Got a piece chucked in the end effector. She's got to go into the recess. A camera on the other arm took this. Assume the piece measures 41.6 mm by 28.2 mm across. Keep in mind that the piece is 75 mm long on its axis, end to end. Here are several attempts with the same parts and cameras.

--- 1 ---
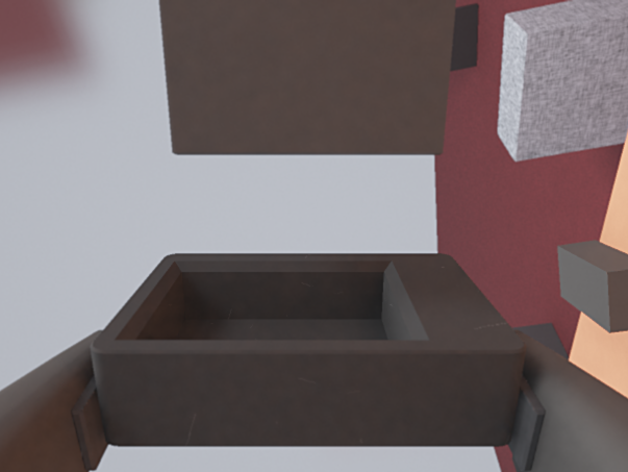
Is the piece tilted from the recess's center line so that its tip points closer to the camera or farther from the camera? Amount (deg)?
0°
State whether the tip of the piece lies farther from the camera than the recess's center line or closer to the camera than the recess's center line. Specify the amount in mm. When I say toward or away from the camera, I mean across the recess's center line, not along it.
Closer, 0.3 mm
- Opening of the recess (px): [278, 293]
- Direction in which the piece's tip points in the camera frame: [0.00, 0.95, 0.32]

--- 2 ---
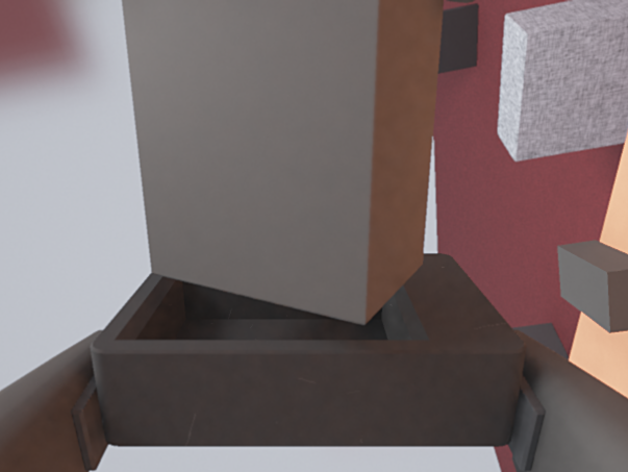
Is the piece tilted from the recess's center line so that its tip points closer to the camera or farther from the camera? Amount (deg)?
0°
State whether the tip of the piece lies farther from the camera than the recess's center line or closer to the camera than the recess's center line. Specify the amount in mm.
Closer, 5.6 mm
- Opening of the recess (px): [278, 293]
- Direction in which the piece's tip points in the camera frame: [0.00, 0.95, 0.32]

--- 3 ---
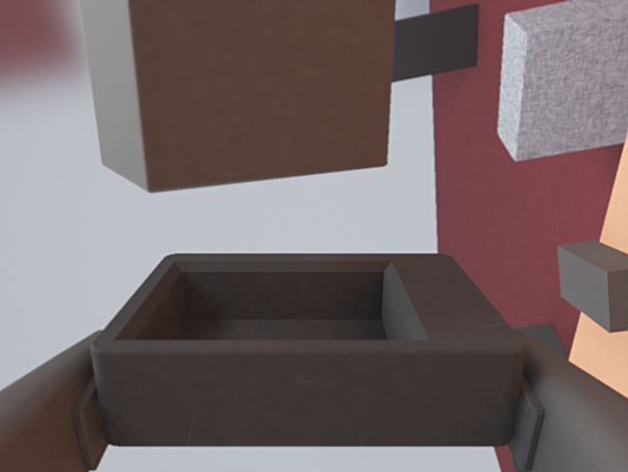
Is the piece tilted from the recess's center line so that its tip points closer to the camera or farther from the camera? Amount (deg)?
0°
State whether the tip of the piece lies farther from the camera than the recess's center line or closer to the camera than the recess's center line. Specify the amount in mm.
Closer, 3.5 mm
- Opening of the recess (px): [278, 293]
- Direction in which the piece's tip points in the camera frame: [0.00, 0.95, 0.32]

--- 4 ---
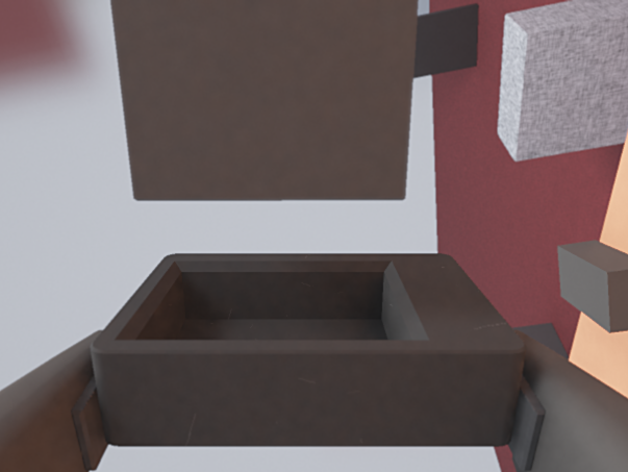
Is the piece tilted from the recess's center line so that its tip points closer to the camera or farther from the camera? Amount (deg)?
0°
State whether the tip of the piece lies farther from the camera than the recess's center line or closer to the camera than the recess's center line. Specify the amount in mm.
Closer, 2.7 mm
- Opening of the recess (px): [278, 293]
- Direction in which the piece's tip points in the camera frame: [0.00, 0.95, 0.32]

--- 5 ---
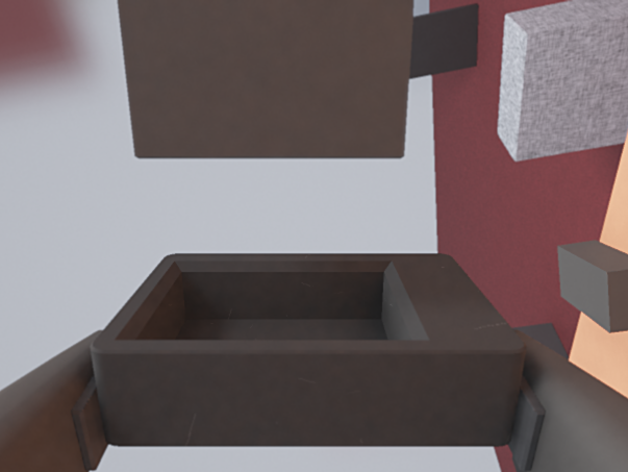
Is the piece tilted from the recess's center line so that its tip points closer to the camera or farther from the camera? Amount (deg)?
0°
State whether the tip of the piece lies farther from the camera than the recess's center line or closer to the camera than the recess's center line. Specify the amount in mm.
0.0 mm
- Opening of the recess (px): [278, 293]
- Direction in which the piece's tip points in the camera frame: [0.00, 0.95, 0.32]
